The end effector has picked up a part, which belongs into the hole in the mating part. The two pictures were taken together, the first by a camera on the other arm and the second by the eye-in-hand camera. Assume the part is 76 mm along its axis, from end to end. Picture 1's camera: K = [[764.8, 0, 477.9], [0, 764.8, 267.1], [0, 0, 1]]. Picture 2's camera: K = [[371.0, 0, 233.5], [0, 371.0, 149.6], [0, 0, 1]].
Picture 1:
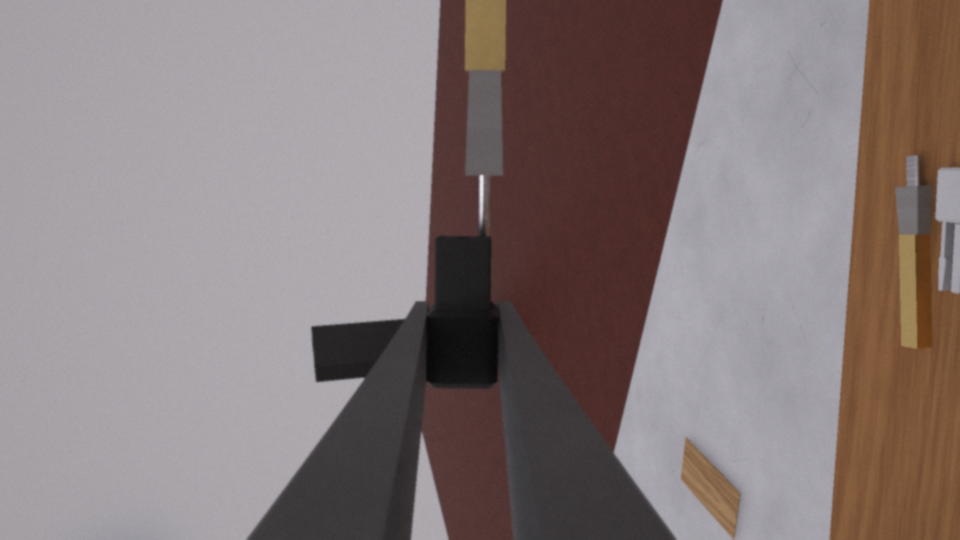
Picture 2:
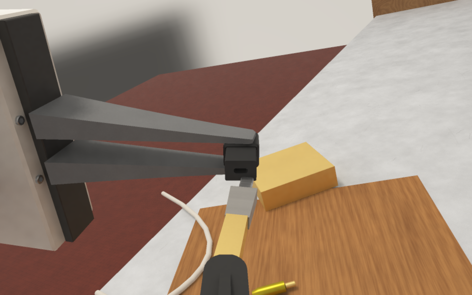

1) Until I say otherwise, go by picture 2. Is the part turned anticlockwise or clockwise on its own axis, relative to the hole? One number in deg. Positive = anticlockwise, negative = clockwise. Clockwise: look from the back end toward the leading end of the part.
-1
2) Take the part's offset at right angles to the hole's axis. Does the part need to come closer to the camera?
Yes.
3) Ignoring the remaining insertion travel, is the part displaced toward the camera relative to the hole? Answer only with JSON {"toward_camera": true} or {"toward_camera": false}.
{"toward_camera": false}
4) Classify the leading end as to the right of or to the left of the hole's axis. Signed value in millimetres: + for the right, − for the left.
3
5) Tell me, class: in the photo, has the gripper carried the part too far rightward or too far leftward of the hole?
It has carried it too far rightward.
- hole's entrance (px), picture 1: (464, 237)
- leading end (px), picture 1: (484, 234)
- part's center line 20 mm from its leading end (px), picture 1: (484, 129)
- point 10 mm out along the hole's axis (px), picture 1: (464, 184)
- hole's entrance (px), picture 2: (240, 170)
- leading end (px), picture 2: (247, 178)
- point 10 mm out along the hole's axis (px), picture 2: (240, 183)
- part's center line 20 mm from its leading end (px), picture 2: (241, 205)
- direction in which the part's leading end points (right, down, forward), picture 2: [0.16, -0.46, 0.87]
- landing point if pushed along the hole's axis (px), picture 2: (247, 178)
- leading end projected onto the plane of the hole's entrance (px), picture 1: (483, 237)
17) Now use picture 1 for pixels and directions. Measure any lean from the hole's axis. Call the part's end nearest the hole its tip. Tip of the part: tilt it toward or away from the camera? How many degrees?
Toward, 7°
